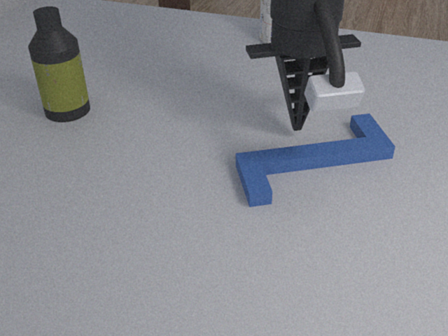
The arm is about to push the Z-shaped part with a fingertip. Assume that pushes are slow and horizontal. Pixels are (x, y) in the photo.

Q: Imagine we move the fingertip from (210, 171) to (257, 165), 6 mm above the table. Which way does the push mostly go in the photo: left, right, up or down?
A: right

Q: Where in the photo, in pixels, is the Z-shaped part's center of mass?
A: (315, 155)

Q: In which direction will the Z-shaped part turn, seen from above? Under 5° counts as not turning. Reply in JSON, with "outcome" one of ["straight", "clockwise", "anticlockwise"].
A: {"outcome": "straight"}
